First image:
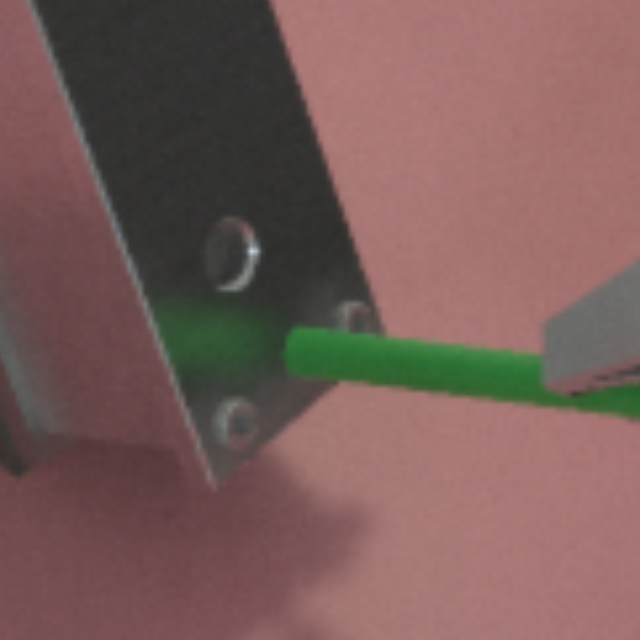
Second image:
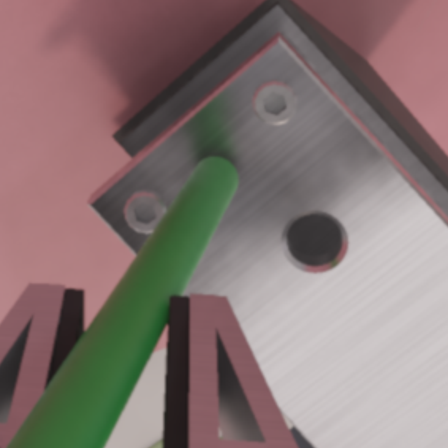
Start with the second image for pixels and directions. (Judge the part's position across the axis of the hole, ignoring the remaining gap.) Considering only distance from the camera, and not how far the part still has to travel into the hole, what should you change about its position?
Move it farther from the camera
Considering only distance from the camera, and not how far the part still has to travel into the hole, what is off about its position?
It is too close to the camera
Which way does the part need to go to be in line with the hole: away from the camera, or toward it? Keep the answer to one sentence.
It needs to go away from the camera.
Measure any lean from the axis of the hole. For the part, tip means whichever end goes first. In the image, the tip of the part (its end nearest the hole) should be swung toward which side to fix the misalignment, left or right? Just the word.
left
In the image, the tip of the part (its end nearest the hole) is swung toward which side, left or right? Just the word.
right
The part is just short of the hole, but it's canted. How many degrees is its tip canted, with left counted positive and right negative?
-7°
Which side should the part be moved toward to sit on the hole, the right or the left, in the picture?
right
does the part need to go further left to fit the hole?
no
